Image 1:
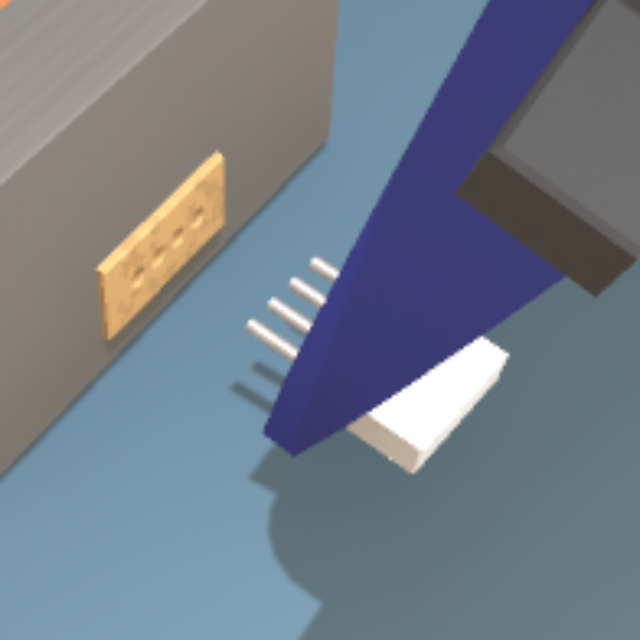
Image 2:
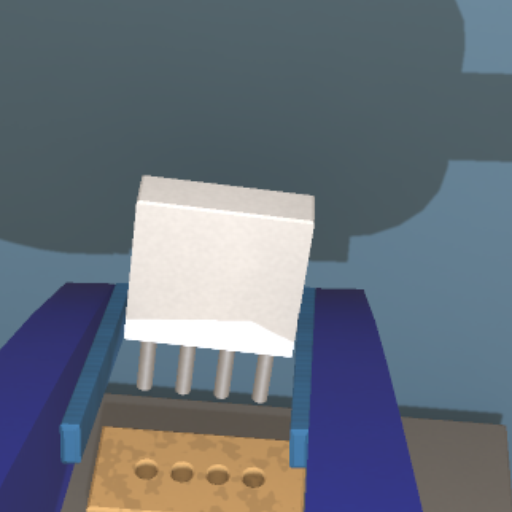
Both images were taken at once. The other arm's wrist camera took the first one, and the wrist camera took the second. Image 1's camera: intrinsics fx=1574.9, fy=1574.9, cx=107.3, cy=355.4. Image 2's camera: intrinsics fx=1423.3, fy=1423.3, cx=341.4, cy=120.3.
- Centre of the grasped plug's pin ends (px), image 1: (281, 292)
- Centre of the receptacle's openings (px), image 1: (168, 247)
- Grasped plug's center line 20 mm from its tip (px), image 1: (395, 369)
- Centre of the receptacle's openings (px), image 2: (200, 473)
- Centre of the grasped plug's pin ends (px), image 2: (202, 391)
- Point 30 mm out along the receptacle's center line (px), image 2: (206, 328)
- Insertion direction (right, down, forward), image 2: [-0.09, 0.78, 0.62]
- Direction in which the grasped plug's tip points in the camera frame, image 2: [-0.15, 0.85, 0.50]
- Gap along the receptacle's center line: 20.4 mm
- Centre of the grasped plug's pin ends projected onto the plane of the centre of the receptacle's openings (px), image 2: (197, 486)
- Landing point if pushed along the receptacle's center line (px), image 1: (167, 236)
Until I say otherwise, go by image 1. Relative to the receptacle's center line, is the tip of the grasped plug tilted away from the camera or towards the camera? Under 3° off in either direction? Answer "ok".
Towards
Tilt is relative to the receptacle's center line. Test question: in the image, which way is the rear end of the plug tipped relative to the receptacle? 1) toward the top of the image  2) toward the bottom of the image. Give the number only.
2
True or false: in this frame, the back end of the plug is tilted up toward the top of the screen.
False
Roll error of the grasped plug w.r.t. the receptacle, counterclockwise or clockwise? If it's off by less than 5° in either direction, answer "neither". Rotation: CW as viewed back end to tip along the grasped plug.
neither
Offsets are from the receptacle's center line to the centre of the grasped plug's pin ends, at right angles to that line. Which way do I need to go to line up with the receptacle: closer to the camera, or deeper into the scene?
Deeper into the scene.
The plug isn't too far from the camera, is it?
No, it isn't.
